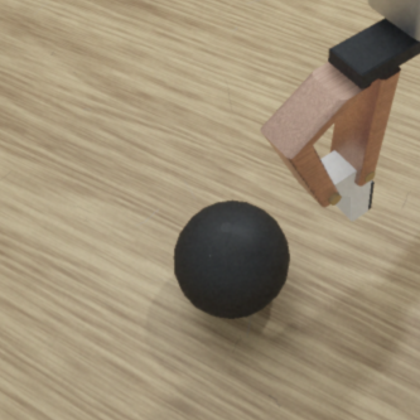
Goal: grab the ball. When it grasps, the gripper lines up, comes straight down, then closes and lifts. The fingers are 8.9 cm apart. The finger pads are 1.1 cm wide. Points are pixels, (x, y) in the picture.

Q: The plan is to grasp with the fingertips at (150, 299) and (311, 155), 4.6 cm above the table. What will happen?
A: It slips out as the fingers close.
